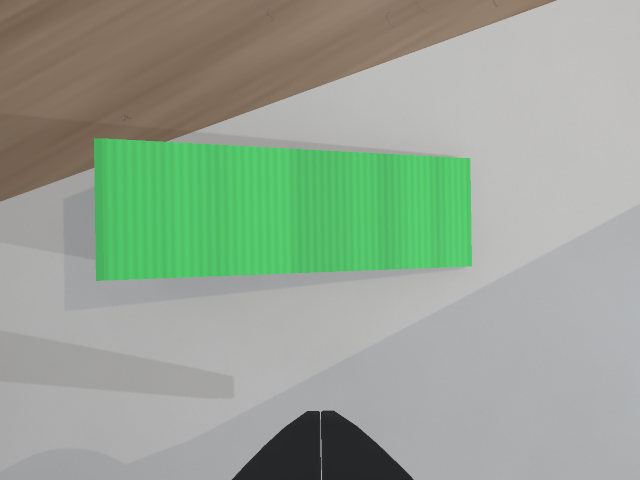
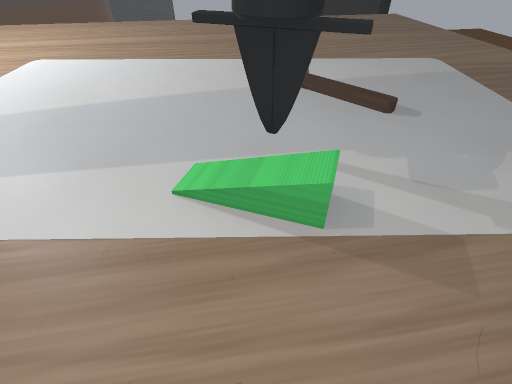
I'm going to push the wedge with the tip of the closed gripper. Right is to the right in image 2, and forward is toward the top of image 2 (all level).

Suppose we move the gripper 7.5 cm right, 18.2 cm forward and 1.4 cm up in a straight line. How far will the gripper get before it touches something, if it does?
All the way
